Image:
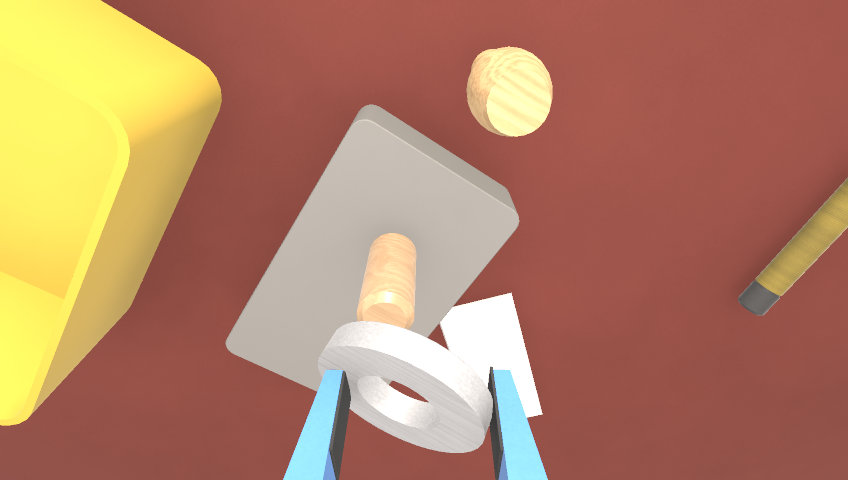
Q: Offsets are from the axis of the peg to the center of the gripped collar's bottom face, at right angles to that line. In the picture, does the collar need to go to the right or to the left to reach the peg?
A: It needs to go to the left.
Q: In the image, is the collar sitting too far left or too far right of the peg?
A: Right
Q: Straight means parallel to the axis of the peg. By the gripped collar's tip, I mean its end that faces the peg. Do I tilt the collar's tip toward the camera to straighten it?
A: No.
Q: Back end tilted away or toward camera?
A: away
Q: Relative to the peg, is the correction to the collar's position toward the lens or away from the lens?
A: Toward the lens
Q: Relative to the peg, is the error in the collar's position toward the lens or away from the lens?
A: Away from the lens
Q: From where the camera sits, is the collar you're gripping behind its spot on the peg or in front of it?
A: Behind
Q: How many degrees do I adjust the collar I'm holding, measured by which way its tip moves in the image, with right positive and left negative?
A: -21°
